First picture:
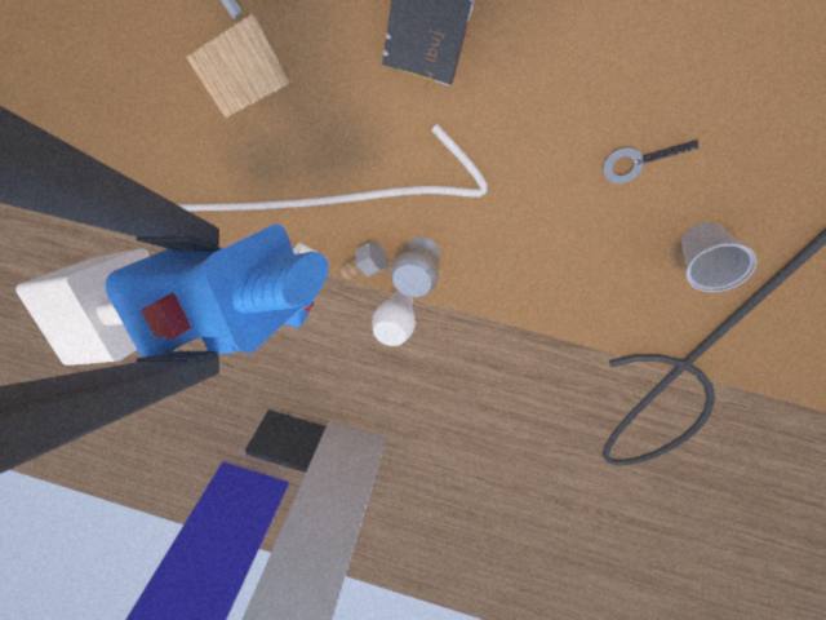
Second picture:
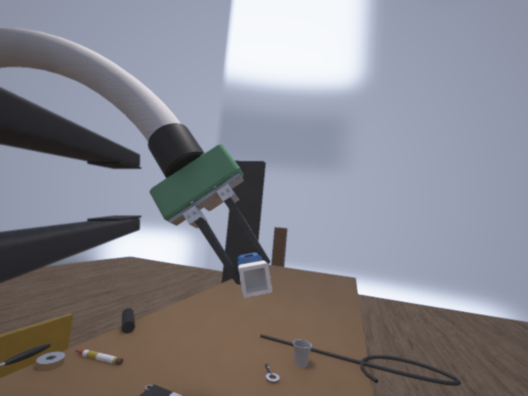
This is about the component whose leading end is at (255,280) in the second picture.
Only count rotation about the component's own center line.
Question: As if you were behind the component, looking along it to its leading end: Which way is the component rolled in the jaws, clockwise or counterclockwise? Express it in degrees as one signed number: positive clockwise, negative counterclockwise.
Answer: -26
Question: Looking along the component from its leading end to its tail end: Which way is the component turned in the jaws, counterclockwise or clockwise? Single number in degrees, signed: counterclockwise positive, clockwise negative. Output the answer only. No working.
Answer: -26
